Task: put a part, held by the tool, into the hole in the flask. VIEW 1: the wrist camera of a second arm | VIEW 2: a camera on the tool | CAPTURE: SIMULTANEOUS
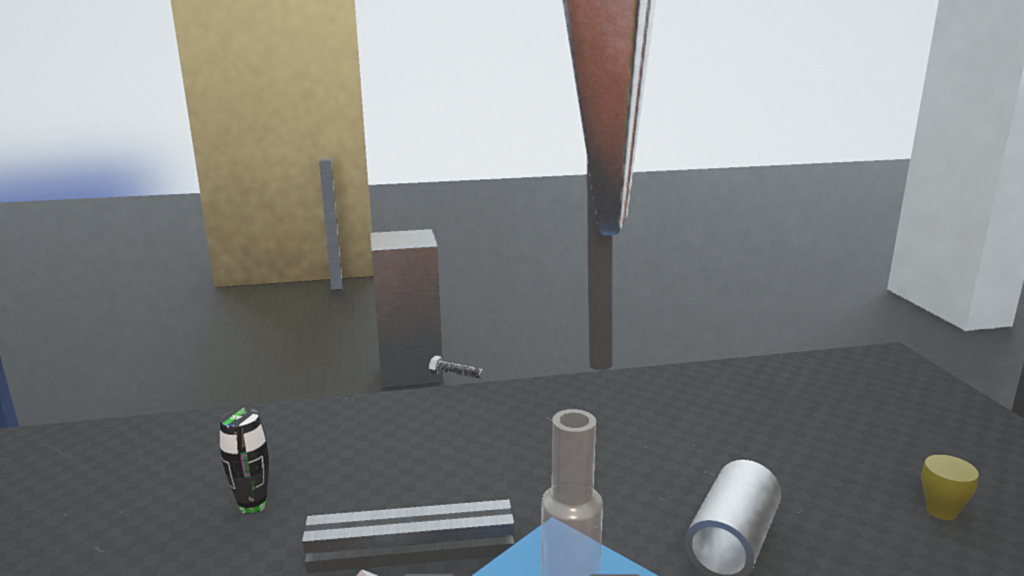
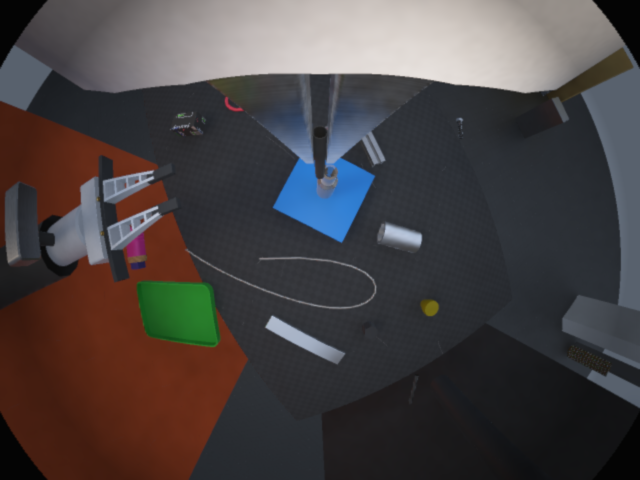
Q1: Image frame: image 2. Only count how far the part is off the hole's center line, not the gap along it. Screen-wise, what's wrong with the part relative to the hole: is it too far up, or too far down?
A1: It's too far down on the screen.
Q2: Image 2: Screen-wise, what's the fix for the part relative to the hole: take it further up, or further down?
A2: Take it further up on the screen.
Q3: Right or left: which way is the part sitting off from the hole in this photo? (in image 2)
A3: left
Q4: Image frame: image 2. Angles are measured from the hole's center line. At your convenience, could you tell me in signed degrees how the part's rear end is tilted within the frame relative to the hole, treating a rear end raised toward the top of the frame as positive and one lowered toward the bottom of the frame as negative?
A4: +2°
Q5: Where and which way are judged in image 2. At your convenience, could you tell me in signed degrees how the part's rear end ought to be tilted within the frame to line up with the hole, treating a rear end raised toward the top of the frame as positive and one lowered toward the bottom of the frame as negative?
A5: -2°
